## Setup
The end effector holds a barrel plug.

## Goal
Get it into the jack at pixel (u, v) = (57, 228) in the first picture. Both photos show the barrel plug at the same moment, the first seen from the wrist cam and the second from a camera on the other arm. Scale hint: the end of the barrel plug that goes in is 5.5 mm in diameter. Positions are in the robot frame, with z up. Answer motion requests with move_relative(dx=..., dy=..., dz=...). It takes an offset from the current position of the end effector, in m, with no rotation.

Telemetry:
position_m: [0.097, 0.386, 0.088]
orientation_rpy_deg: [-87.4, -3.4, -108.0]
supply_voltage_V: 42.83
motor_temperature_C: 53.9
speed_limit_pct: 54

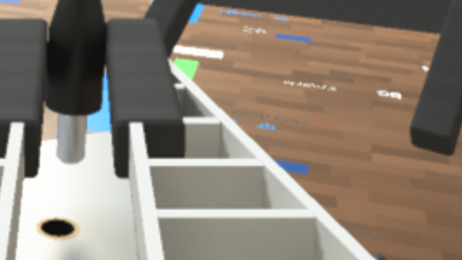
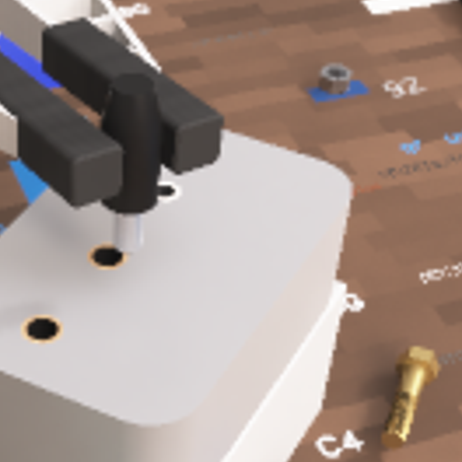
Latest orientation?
[-87.4, -3.4, -108.0]

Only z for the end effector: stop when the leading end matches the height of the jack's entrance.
move_relative(dx=0.000, dy=0.000, dz=-0.009)
